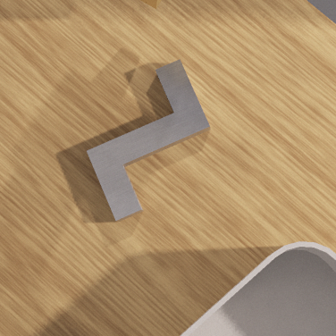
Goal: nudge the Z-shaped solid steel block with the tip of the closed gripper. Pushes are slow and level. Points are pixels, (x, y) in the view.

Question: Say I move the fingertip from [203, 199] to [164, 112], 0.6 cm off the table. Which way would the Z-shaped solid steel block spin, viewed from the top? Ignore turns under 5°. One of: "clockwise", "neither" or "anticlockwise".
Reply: anticlockwise
